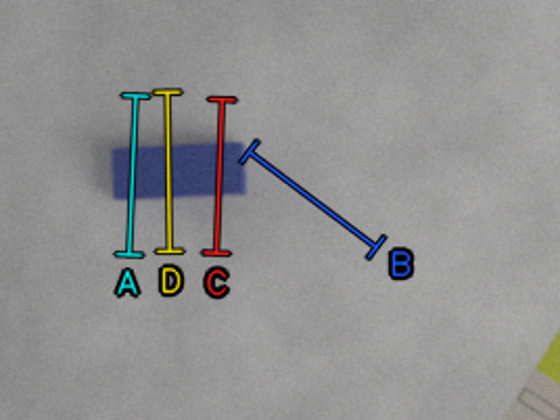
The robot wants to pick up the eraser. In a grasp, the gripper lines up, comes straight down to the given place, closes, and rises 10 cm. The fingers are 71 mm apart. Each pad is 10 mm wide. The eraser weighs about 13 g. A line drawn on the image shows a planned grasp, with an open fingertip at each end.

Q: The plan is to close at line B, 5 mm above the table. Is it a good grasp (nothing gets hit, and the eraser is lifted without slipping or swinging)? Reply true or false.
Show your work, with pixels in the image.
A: Open fingertips: [249, 152] and [376, 247]
Way in: a finger hits the eraser at [240, 158].
Answer: false
